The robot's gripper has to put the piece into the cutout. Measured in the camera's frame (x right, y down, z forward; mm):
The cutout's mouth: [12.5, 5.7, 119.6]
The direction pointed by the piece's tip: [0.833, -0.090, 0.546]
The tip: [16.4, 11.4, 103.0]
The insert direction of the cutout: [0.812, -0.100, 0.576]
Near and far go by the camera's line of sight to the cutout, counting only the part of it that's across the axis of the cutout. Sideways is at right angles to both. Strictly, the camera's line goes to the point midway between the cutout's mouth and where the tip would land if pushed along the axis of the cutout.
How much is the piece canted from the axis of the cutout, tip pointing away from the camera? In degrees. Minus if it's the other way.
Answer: -2
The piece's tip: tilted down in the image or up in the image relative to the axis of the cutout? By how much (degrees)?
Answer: down, 1°
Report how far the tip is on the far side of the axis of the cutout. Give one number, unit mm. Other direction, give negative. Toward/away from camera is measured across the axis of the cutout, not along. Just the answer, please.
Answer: -14.5
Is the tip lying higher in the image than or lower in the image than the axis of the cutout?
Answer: lower
